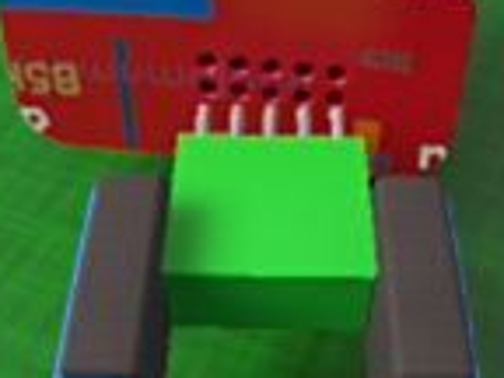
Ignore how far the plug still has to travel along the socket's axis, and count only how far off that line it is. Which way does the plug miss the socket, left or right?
right
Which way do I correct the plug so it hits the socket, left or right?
left
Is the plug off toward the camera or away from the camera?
away from the camera
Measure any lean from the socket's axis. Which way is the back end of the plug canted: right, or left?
It's canted right.
